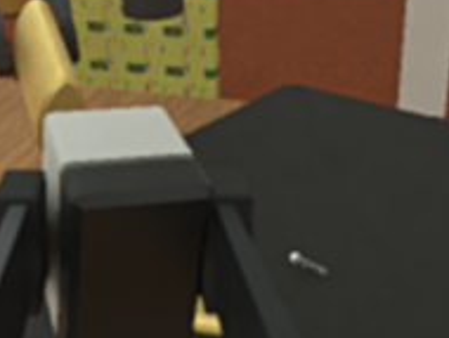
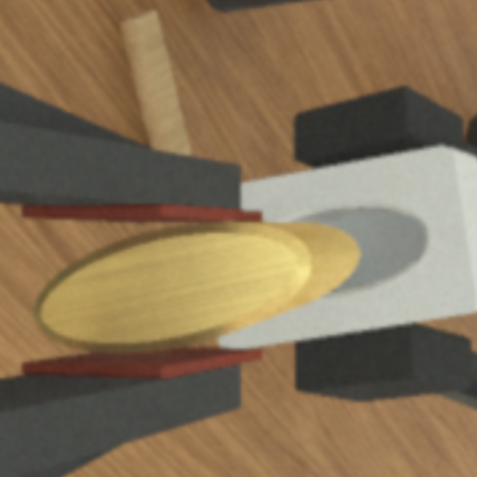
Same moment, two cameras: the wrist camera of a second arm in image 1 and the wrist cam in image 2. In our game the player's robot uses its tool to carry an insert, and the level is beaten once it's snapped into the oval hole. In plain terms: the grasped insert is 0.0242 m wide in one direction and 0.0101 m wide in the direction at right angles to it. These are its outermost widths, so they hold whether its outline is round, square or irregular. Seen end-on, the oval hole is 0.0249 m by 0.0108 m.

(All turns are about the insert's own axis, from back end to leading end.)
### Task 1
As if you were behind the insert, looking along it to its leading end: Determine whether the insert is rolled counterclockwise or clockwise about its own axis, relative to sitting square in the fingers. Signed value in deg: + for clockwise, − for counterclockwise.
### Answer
-12
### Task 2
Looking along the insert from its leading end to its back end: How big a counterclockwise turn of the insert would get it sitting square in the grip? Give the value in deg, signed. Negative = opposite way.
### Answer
12
